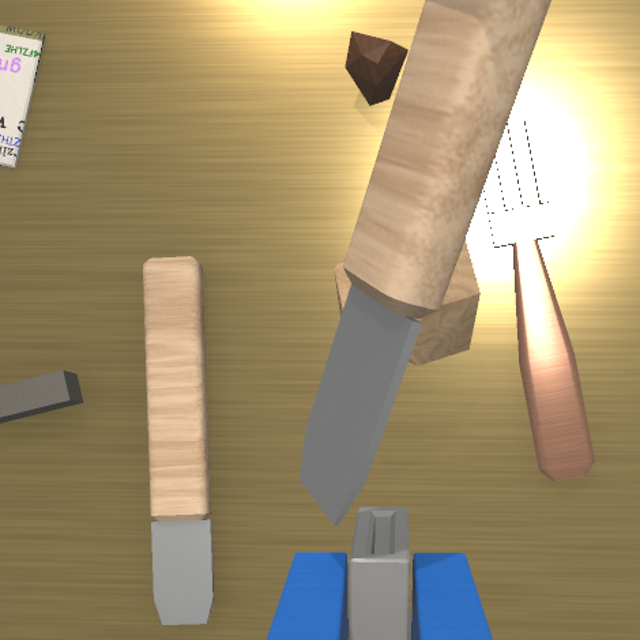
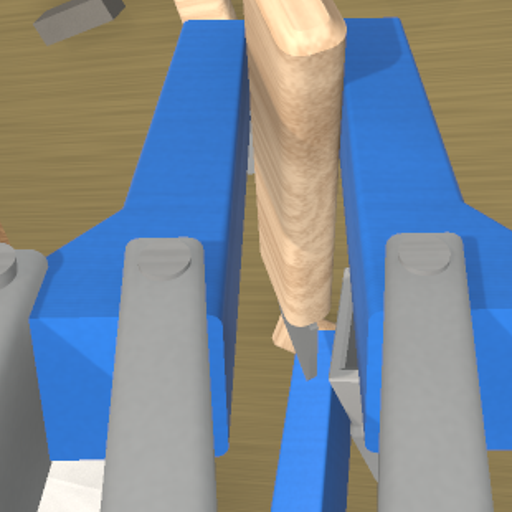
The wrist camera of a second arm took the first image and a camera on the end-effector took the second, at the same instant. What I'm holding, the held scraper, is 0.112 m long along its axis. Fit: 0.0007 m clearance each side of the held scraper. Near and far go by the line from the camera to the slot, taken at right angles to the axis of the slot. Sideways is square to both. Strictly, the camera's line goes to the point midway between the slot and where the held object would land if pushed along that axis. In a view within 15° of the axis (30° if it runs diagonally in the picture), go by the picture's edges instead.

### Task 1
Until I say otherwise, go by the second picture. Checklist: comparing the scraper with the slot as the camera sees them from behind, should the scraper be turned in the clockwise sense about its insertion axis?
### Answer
Yes
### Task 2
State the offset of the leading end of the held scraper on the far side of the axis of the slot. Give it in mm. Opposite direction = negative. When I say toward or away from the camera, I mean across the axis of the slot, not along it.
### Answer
-3.3
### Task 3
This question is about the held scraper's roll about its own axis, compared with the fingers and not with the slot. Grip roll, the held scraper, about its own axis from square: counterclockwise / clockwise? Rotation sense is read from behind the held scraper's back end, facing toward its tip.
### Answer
Counterclockwise
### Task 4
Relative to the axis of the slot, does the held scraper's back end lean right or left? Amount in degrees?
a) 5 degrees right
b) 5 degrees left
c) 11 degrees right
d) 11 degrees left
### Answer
c
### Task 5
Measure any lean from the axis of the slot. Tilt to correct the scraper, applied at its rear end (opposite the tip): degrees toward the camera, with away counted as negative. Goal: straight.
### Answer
-16°
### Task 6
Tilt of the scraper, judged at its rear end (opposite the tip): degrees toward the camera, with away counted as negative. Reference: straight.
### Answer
16°
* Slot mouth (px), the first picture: [381, 530]
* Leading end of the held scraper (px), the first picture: [317, 501]
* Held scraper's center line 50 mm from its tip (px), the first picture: [430, 163]
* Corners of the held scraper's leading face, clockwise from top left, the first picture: [299, 479], [303, 480], [338, 525], [333, 525]
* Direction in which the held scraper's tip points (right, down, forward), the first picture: [-0.32, 0.89, 0.33]
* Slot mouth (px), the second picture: [356, 320]
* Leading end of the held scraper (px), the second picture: [295, 347]
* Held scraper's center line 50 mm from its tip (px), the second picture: [294, 232]
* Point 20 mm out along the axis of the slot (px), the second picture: [330, 267]
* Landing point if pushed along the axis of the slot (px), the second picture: [307, 367]
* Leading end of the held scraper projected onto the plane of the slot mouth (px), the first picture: [318, 552]
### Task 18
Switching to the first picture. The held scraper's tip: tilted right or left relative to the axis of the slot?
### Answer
Left
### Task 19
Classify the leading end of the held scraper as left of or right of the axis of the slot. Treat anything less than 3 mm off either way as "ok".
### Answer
Left
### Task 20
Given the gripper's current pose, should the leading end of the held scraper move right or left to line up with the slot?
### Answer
Right
